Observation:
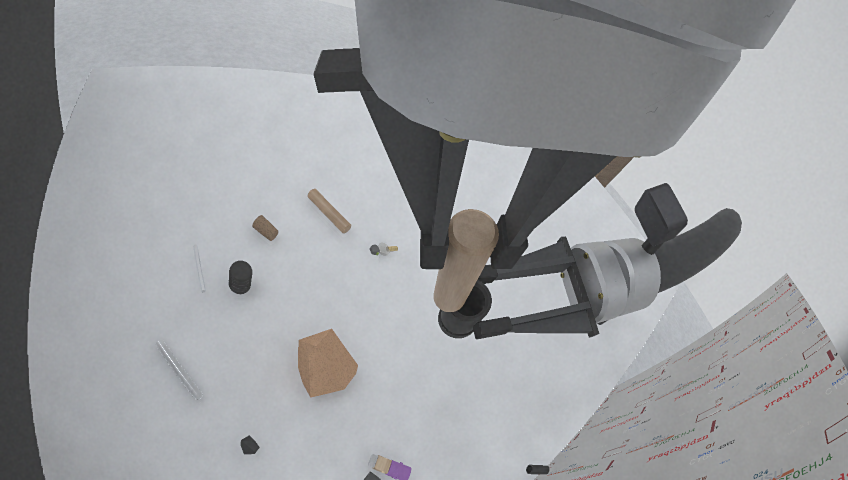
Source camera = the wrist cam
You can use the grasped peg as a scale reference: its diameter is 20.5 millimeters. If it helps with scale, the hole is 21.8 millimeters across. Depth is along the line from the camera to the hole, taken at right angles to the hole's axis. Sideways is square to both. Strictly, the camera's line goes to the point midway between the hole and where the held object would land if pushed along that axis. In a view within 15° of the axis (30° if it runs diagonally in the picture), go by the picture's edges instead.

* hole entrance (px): (469, 299)
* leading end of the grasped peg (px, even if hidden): (449, 297)
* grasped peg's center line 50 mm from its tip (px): (459, 270)
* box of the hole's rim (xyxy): [453, 283, 485, 315]
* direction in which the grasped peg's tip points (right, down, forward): [-0.04, 0.43, 0.90]
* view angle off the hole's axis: 18°
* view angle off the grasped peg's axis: 17°
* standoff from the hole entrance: 6.7 mm
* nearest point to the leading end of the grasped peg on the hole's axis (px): (471, 296)
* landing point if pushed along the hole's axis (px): (448, 300)
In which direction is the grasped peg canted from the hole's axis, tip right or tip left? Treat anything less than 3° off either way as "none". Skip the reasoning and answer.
none
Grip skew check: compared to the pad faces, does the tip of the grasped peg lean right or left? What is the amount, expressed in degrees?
0°
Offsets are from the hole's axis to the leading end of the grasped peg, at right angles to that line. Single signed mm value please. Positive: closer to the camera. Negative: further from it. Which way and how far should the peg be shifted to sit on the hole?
-6.7
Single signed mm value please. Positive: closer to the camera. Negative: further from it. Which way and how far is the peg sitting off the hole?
6.7
